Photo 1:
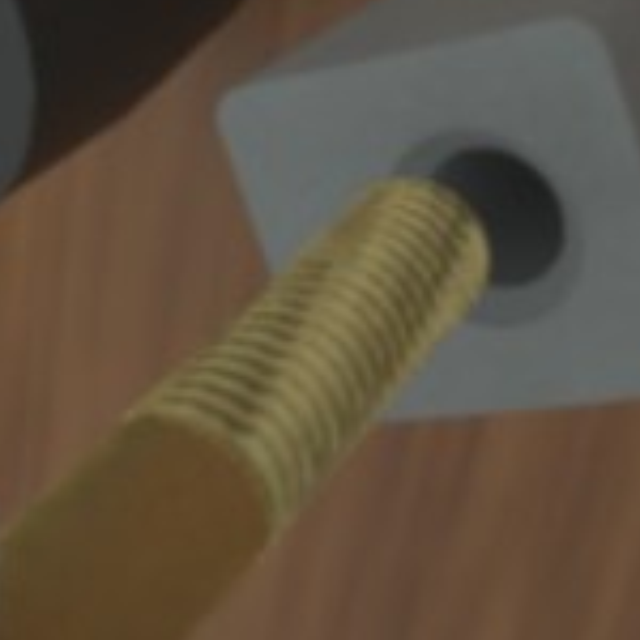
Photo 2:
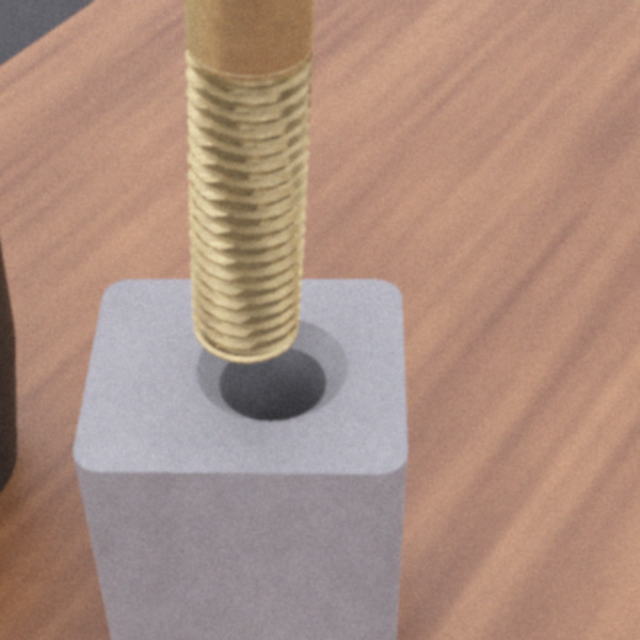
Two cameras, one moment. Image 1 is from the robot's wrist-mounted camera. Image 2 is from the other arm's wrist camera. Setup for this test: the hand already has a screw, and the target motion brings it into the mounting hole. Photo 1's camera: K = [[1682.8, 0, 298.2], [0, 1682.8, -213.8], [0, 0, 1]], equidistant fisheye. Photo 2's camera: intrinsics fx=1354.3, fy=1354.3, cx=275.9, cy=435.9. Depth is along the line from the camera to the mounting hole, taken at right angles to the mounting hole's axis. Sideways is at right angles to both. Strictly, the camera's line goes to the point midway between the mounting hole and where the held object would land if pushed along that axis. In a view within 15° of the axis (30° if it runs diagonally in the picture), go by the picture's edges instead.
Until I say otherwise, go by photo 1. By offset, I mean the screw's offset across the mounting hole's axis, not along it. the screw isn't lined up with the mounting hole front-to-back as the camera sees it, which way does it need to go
forward, toward the camera
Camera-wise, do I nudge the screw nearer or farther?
nearer
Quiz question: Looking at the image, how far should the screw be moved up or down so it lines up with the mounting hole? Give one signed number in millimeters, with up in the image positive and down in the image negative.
-2.1 mm
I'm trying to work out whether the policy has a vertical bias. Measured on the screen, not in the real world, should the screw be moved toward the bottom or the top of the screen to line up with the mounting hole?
Bottom
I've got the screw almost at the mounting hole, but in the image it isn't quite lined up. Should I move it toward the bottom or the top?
bottom
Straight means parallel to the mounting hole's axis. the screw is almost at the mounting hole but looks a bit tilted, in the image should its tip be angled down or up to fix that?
its tip should be angled down.
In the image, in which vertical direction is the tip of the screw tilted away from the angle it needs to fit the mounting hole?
Up
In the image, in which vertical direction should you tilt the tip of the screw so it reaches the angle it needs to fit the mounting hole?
Down
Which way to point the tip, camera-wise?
Toward the camera.
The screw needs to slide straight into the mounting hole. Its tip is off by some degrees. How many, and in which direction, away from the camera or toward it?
2 degrees, away from the camera.
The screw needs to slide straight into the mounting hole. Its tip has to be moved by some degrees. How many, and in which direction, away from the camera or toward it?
2 degrees, toward the camera.
